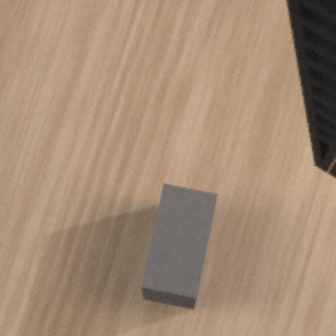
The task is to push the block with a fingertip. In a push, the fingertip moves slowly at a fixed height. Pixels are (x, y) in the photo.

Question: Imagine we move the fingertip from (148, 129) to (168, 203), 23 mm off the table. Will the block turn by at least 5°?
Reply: No.

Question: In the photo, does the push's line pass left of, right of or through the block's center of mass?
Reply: Through it

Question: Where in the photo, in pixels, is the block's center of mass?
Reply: (179, 248)

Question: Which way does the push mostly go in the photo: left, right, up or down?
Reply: down
